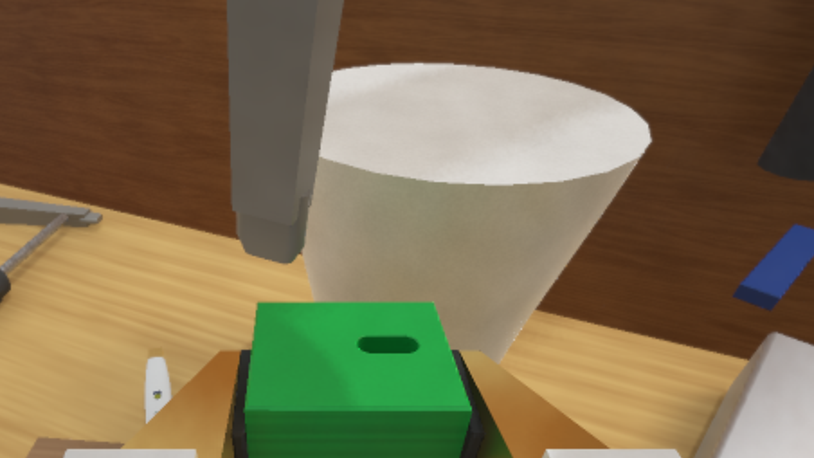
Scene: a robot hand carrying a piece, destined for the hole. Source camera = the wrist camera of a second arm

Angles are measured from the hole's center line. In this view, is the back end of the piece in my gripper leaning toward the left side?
No

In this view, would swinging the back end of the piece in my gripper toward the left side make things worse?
No

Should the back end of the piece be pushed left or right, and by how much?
Left, 6°

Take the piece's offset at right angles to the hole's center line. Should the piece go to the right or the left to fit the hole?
It should go to the right.

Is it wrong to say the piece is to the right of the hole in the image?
Yes

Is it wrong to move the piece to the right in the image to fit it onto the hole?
No

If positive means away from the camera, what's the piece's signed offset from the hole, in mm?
-11.7 mm

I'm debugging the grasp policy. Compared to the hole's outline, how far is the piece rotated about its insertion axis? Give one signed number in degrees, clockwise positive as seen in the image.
20°

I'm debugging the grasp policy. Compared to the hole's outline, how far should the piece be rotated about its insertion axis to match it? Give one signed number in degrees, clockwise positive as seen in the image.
-20°
